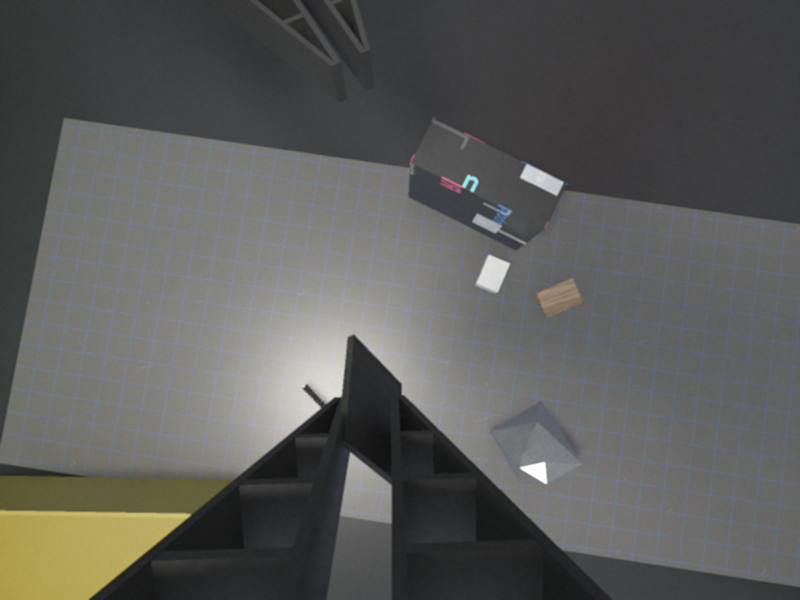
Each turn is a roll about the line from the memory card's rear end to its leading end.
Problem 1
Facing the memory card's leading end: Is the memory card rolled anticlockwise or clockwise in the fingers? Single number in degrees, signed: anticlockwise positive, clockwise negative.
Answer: -31.0
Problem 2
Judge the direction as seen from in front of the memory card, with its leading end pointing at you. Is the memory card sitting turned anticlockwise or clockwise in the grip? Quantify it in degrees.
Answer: 31.0° clockwise
